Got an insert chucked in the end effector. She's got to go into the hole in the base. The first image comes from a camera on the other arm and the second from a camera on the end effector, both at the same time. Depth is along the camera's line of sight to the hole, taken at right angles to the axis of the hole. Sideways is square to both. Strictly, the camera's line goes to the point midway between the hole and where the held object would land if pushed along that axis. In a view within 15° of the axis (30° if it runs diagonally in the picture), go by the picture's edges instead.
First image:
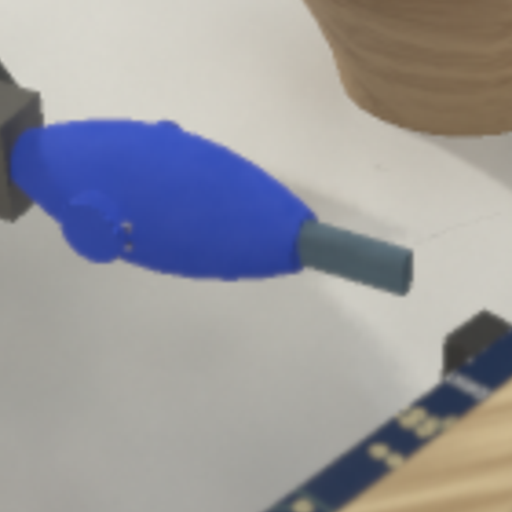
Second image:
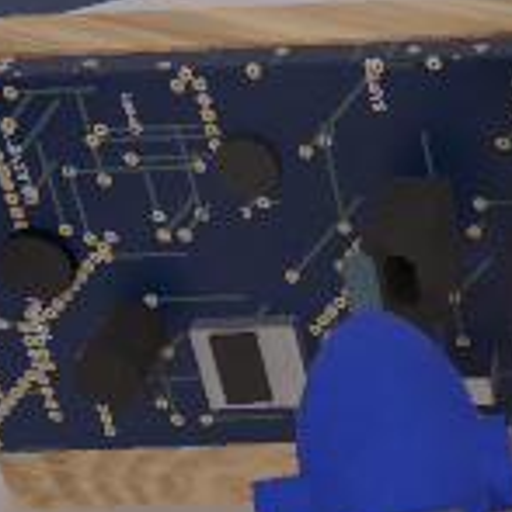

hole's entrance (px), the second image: [401, 282]
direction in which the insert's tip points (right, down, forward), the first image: [0.90, 0.28, -0.33]
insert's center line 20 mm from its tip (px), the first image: [214, 215]

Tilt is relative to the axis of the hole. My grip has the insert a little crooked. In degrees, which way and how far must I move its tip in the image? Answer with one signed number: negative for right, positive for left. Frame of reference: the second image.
-14°

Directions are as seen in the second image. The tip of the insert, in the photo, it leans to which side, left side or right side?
left
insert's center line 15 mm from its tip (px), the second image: [377, 375]
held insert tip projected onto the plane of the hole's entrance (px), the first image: [473, 308]
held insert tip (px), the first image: [408, 273]
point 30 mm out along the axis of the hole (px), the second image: [329, 495]
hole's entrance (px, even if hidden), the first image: [462, 358]

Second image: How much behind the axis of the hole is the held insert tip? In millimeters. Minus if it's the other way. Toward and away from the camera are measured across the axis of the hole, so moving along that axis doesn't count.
-4

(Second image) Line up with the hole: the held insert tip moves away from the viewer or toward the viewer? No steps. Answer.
away
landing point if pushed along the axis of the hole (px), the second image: [377, 231]
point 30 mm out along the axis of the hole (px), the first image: [224, 227]
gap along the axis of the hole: 8 mm
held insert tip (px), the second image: [360, 278]

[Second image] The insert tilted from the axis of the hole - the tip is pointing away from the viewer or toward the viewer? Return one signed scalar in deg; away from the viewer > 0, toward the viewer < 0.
7

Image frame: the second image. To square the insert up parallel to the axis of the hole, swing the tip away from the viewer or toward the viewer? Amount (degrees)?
7 degrees toward

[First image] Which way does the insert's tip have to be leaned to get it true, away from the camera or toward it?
Toward
